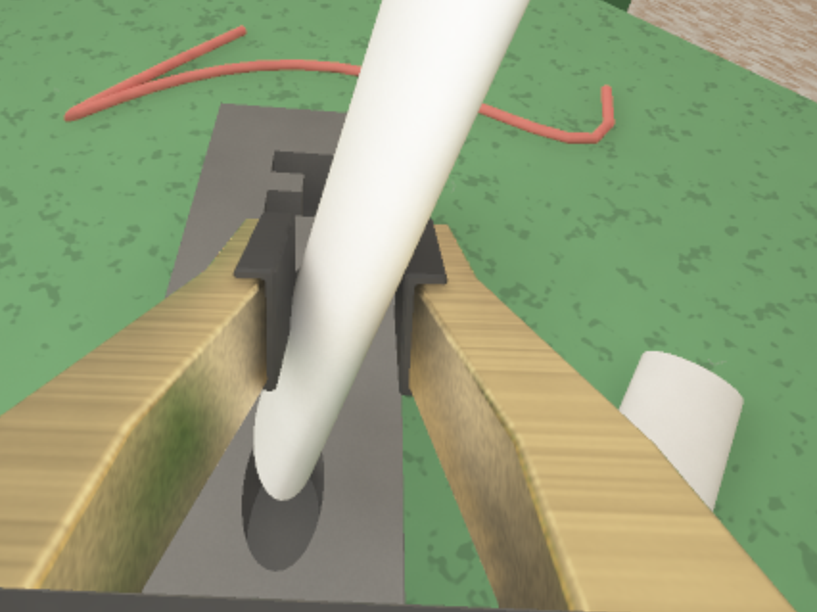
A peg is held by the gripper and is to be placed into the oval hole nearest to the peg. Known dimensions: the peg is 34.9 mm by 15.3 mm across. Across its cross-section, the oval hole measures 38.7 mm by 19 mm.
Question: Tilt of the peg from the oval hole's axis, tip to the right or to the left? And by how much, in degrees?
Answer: 10 degrees left

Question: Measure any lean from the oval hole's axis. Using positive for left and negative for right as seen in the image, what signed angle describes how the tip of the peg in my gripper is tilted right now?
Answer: 10°

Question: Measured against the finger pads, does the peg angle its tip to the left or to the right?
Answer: left

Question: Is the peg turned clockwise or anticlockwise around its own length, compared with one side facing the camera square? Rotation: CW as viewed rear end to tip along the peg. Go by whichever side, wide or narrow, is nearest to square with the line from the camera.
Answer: anticlockwise

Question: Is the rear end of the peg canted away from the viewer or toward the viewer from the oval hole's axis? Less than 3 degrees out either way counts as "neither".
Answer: neither

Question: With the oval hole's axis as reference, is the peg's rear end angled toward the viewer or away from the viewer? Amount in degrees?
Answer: 1 degree toward

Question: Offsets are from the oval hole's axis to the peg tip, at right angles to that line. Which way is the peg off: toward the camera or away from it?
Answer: Away from the camera, 6.3 mm.

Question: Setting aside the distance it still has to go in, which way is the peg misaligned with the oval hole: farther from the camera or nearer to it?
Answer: Farther
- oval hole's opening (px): [283, 484]
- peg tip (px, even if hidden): [287, 426]
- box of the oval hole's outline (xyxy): [241, 411, 324, 570]
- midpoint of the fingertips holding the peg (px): [345, 265]
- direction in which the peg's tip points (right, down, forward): [-0.25, 0.70, 0.67]
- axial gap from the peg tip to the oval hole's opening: 1.54 cm
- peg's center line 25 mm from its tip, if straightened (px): [288, 363]
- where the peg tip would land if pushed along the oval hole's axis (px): [287, 459]
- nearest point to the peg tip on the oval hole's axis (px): [283, 452]
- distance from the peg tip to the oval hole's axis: 0.63 cm
